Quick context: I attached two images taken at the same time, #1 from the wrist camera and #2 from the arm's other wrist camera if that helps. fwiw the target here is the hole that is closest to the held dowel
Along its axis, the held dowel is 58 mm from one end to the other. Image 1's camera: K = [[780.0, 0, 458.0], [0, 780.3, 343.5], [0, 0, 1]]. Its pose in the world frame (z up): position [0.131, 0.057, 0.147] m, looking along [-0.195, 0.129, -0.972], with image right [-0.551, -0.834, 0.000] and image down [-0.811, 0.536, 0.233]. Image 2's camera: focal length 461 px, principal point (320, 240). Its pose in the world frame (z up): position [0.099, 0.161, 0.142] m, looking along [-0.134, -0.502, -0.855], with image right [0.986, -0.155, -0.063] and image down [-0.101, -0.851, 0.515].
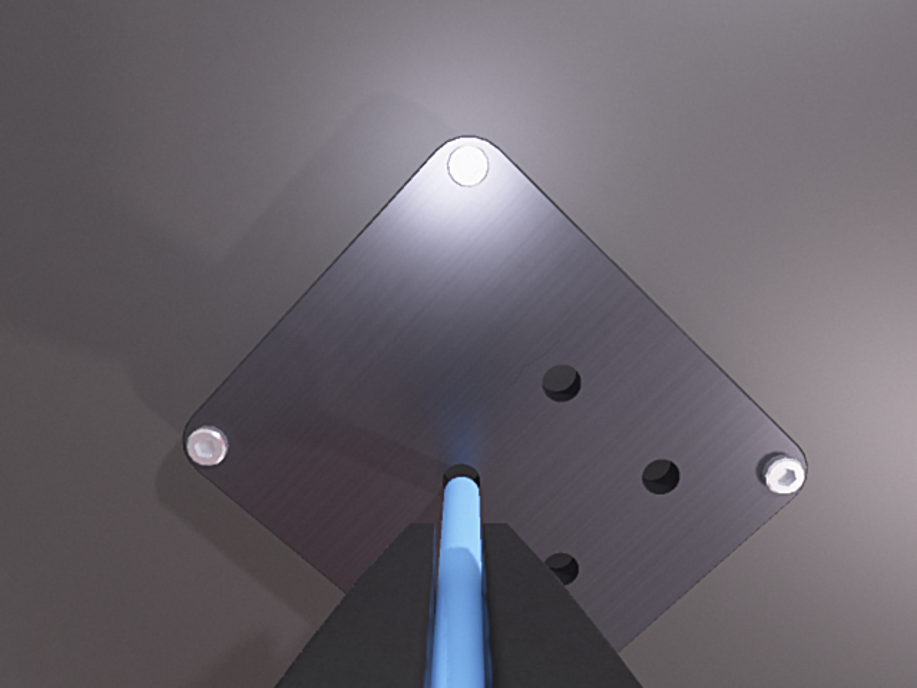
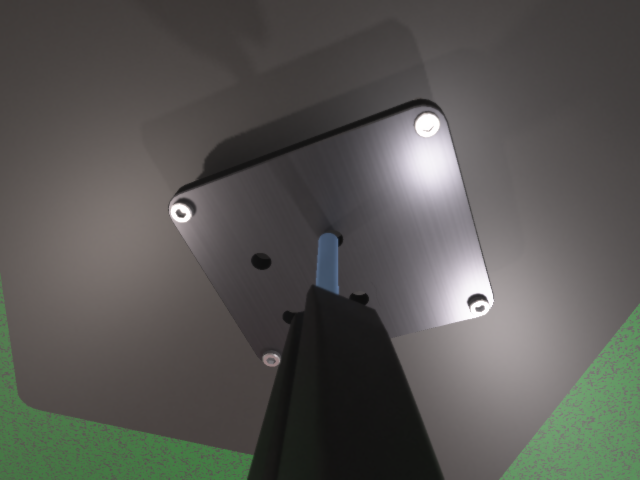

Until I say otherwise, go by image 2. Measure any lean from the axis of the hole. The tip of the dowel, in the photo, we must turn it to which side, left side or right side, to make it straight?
right
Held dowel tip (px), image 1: (461, 493)
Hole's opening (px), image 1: (461, 481)
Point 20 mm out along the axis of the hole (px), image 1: (461, 534)
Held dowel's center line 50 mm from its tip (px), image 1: (457, 667)
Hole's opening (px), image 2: (332, 239)
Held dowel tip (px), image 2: (328, 241)
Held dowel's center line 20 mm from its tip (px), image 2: (327, 279)
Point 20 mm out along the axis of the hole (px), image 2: (329, 276)
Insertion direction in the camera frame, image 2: [0.06, -0.52, 0.85]
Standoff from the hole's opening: 2.1 mm
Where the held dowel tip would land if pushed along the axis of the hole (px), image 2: (328, 237)
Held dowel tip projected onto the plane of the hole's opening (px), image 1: (461, 488)
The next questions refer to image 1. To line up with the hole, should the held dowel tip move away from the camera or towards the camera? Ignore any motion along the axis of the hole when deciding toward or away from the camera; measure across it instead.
Towards
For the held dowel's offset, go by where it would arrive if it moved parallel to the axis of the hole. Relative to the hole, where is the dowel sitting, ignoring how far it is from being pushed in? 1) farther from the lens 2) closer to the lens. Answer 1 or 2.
1
